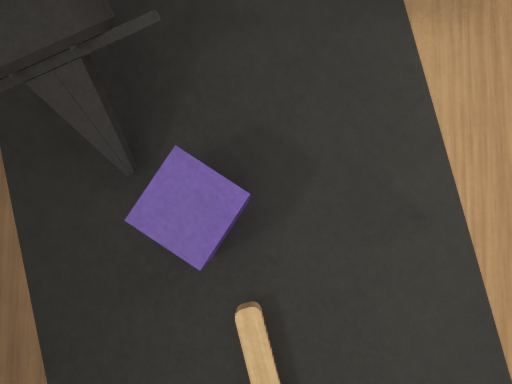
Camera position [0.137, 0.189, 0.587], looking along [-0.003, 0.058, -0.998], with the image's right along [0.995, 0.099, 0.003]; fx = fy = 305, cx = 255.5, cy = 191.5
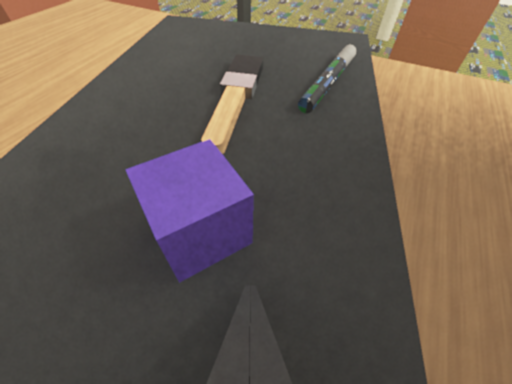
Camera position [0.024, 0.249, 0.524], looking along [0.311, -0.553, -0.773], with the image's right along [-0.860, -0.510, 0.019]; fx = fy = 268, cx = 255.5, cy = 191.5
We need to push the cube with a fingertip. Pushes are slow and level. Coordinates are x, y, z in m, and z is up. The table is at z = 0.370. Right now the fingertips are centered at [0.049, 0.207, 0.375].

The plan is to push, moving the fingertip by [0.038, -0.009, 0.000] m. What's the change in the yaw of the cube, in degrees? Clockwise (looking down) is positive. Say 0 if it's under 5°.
9

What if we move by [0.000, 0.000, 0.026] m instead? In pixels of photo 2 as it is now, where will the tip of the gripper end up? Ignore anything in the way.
[250, 277]

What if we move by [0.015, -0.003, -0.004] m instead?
[231, 280]
